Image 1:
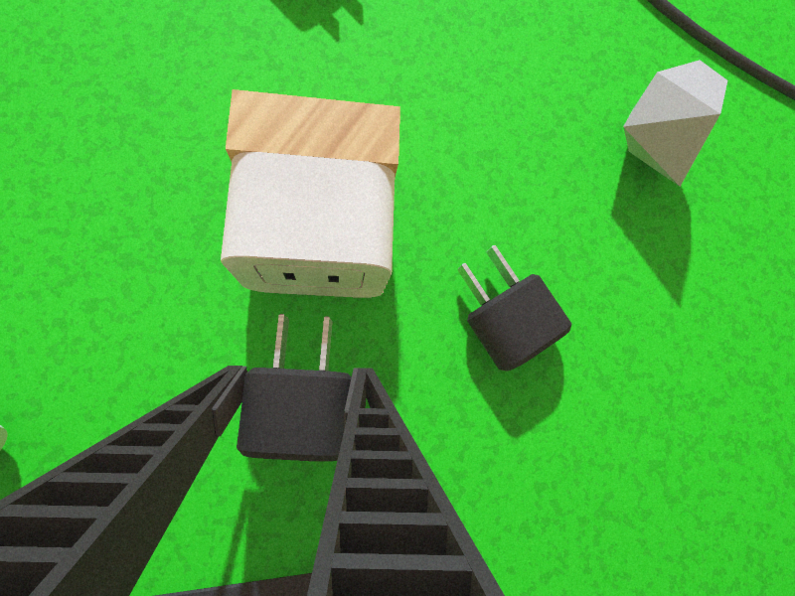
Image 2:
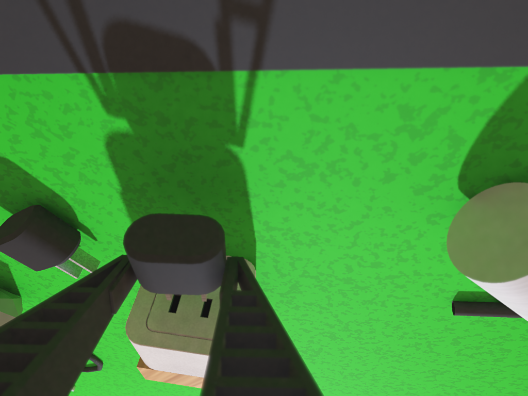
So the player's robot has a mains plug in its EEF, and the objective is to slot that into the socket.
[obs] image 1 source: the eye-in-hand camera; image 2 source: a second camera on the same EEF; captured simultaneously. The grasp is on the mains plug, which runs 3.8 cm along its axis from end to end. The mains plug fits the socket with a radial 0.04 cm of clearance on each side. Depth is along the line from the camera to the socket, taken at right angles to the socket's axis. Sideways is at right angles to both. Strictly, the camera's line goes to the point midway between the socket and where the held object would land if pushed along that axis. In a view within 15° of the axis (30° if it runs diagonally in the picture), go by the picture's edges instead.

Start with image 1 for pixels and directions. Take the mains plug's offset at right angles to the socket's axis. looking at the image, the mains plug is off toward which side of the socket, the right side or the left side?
the left side

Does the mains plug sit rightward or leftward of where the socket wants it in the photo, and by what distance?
Leftward, 0.7 mm

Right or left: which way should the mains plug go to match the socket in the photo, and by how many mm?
Right, 0.7 mm
